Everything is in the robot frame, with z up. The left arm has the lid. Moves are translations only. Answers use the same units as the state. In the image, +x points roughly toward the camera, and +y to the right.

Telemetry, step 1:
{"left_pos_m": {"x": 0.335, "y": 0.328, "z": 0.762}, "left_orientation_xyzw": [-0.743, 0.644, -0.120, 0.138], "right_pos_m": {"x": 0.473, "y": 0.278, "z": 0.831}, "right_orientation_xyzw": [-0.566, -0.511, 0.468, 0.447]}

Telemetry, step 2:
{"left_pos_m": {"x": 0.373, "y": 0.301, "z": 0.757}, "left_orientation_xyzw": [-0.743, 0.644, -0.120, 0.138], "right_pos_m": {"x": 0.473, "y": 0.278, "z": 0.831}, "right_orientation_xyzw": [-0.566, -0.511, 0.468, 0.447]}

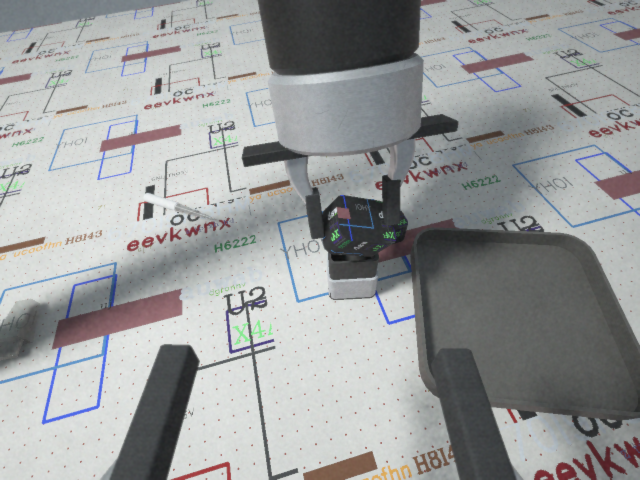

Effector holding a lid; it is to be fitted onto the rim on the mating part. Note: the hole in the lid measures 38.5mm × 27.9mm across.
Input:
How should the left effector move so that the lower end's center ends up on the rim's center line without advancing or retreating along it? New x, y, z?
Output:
{"x": 0.372, "y": 0.304, "z": 0.757}
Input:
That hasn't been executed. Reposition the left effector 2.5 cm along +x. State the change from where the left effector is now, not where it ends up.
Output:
{"x": 0.025, "y": 0.000, "z": 0.000}
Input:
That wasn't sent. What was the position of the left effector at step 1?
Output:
{"x": 0.335, "y": 0.328, "z": 0.762}
